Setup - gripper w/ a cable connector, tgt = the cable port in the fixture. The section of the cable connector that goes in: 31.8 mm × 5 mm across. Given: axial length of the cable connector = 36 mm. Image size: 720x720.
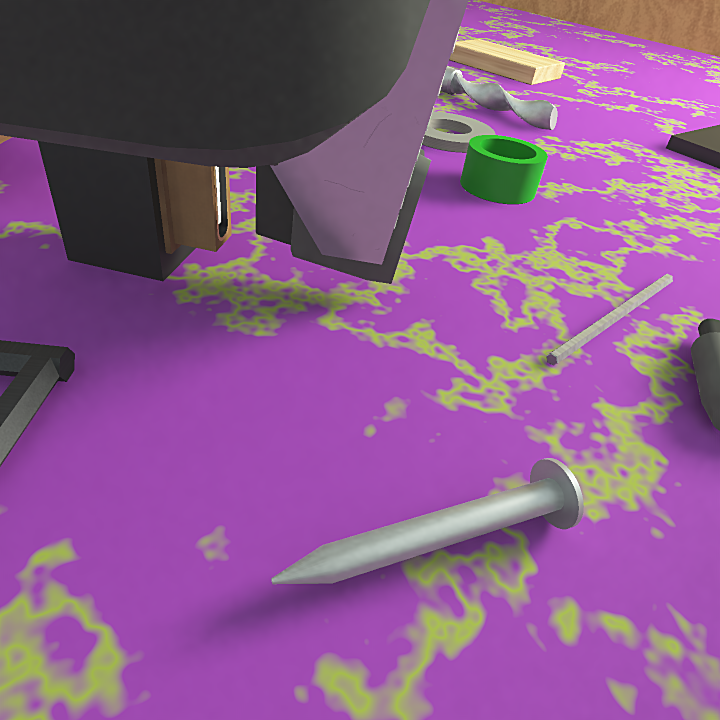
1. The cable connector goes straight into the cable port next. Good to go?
Not yet. Tilt the cable connector's back end 6 degrees up in the image and 3 degrees closer to the camera, pivoting on its leading end. Roll it 16 degrees clockwise, as seen from its back end. Then push it straight in.
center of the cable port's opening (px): (220, 172)
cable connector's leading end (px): (259, 180)
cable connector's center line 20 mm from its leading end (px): (342, 206)
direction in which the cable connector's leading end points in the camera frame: [-0.95, -0.31, 0.01]
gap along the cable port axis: 9.4 mm
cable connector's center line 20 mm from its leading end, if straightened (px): (344, 197)
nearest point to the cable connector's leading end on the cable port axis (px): (259, 180)
